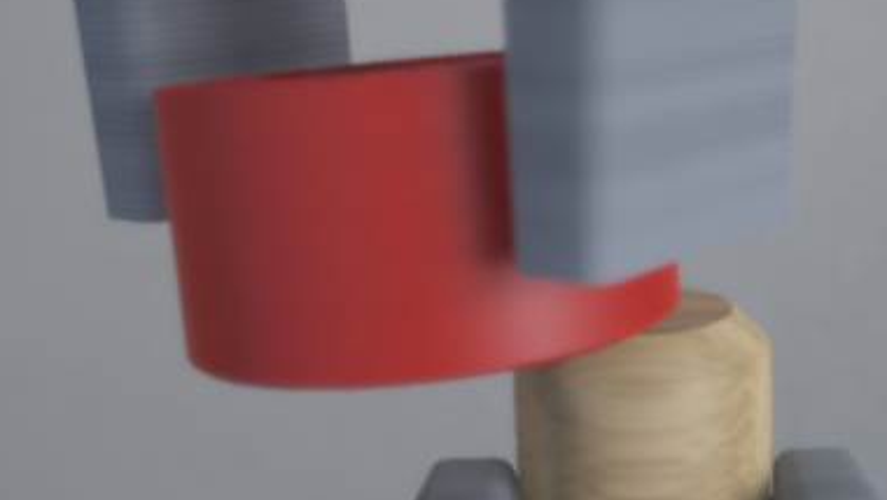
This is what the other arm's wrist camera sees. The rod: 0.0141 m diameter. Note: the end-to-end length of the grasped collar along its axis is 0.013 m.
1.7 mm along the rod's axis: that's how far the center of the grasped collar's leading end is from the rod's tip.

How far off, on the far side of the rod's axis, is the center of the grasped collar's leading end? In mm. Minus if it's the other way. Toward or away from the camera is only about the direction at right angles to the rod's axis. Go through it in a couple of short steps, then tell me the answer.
Leading end at (440, 323), rod at (640, 309)
Gap along the axis ≈ 1.7 mm
Pushed straight on, it lands at (442, 357)
Its miss has a component of 38.9 px towards the camera
Scale that way ≈ 5.39 px/mm
Offset = 38.9 / 5.39 = 7.2 mm
Answer: -7.2
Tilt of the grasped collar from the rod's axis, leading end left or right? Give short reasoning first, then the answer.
Leading end at (440, 323)
10 mm back along its center line: (418, 118)
If it were straight, that would be at (430, 119)
The difference has a component of 13.2 px left
At about 21.21 px/mm, that's 13.2 / 21.21 = 0.6 mm
Its rear end leans asin(0.6 / 10) = 3° that way, so its leading end points right
Answer: right
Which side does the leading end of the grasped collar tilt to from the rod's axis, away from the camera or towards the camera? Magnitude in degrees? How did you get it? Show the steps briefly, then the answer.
Leading end at (440, 323)
10 mm back along its center line: (418, 118)
If it were straight, that would be at (430, 119)
The difference has a component of 1.8 px away from the camera
At about 3.17 px/mm, that's 1.8 / 3.17 = 0.6 mm
Its rear end leans asin(0.6 / 10) = 3° that way, so its leading end points towards the camera
Answer: towards, 3°
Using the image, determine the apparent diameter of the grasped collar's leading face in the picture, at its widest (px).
494 px
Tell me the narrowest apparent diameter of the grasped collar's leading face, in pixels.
103 px
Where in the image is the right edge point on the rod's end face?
(732, 305)
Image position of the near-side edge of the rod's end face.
(647, 335)
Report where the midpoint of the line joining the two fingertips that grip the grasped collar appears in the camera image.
(426, 217)
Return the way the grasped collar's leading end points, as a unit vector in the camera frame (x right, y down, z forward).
[0.09, 0.99, 0.12]
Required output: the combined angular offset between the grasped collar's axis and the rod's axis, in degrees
5°
